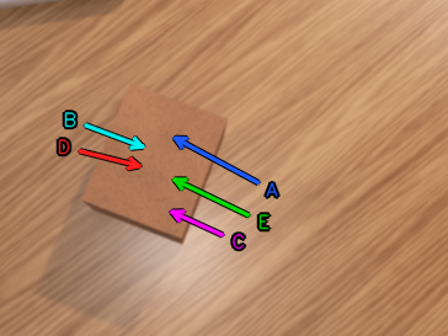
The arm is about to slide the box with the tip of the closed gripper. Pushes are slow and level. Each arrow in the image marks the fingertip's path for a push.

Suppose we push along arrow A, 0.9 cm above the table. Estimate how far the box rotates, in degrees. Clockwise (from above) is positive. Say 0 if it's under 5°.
-42
